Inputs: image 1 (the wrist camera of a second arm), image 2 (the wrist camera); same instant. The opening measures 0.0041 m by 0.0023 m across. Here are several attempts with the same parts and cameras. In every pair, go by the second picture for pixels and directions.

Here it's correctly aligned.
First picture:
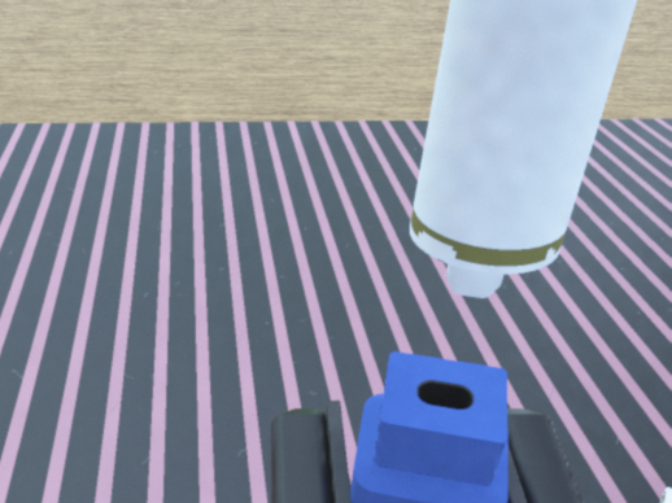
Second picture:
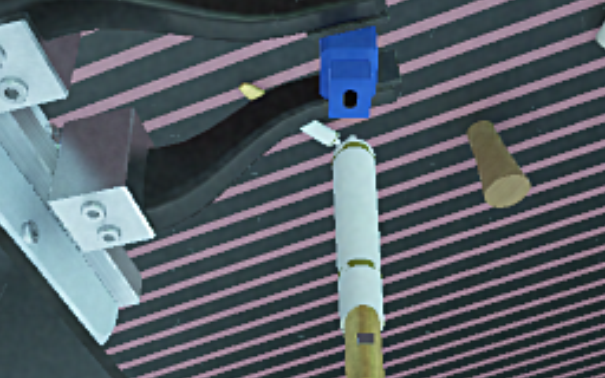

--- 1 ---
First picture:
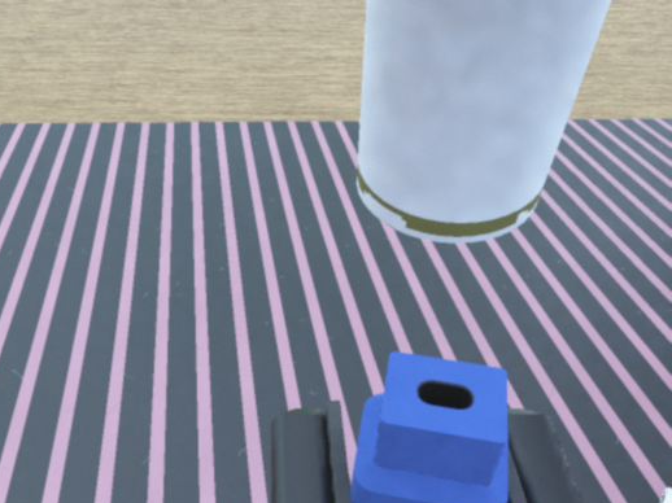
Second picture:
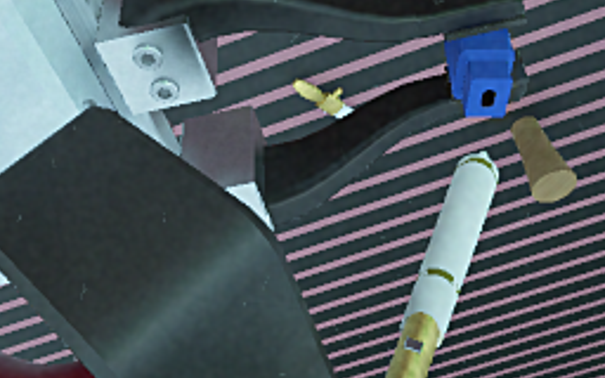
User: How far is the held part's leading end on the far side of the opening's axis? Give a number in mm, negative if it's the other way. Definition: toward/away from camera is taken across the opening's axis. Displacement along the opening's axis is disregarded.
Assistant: -4
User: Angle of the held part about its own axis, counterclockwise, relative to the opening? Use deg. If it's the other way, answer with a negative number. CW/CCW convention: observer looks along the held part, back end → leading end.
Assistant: 0
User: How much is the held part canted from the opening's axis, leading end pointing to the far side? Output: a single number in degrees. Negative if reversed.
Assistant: 7
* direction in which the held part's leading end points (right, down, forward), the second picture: [0.36, -0.69, 0.62]

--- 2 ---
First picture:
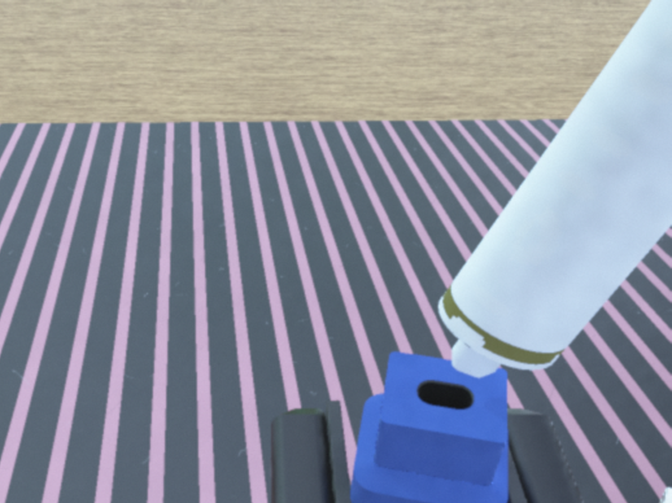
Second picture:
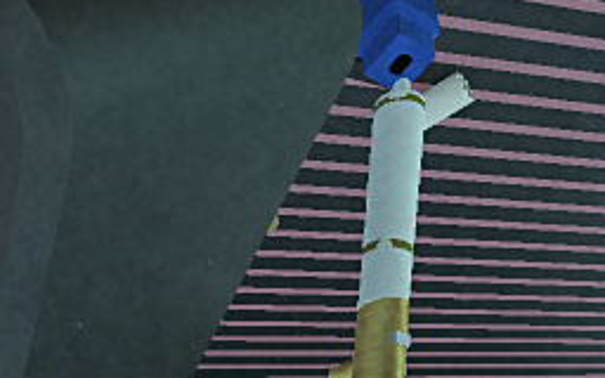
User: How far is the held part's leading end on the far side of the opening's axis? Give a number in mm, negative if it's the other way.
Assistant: 2
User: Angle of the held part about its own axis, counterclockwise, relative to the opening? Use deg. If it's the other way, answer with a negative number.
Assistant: 3
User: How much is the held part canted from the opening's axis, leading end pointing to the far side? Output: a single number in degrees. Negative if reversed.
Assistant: -15
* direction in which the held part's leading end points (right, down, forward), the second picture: [0.12, -0.89, 0.45]
